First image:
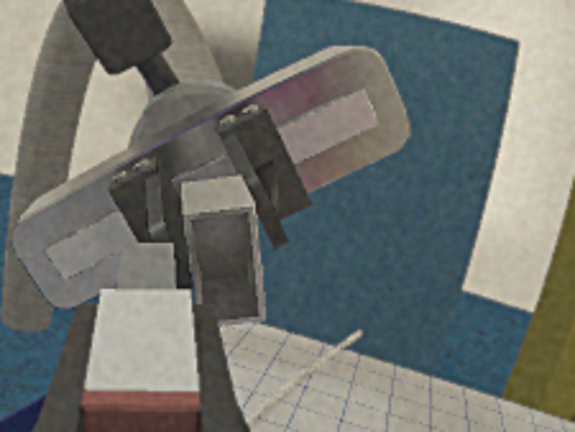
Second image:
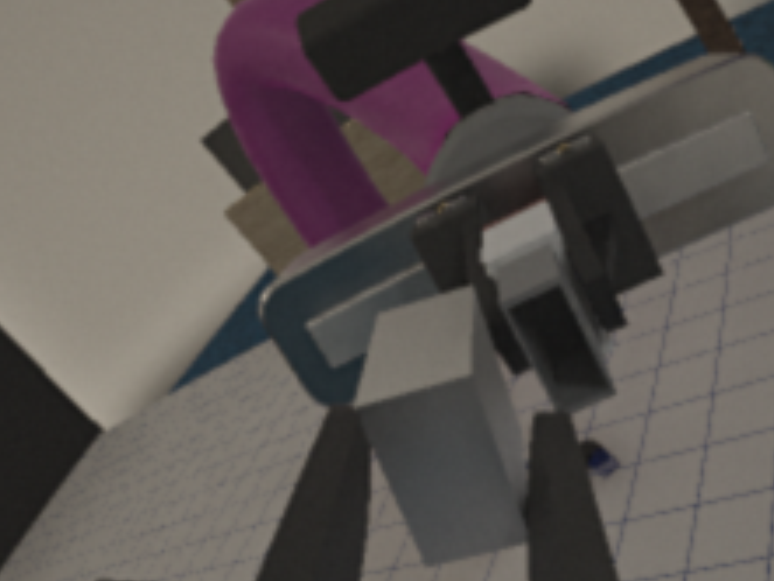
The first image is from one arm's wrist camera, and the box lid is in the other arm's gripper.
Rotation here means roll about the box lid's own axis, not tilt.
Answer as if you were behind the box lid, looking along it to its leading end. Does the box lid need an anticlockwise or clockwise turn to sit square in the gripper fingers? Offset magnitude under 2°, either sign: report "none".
Clockwise
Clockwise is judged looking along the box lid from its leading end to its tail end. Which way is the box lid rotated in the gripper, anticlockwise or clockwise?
Clockwise
